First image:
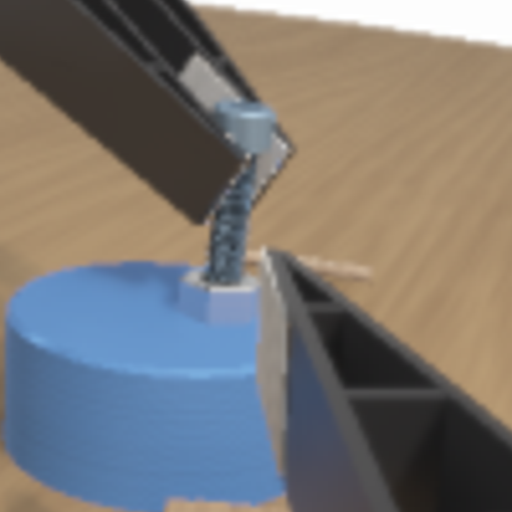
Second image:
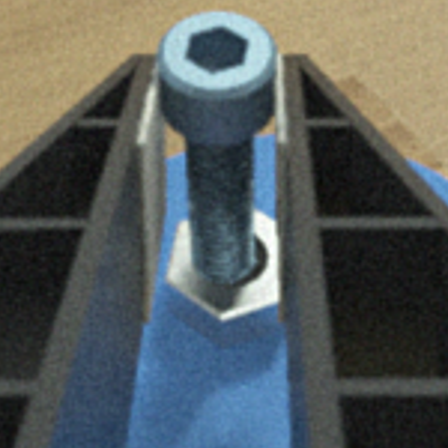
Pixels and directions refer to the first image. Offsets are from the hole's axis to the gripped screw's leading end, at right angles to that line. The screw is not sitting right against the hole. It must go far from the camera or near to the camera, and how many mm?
Near to the camera, by 1.2 mm.
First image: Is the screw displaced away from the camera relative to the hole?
Yes
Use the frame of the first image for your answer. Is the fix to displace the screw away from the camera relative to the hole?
No
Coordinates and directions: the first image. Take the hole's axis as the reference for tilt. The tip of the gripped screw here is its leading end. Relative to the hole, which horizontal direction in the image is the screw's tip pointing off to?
Left
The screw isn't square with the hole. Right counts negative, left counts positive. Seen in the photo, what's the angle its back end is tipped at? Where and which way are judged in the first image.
-2.1°
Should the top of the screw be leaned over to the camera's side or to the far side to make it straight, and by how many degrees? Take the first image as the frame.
To the far side, 1.6 degrees.
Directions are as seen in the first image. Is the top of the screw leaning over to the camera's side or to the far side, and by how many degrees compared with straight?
To the camera's side, 1.6 degrees.
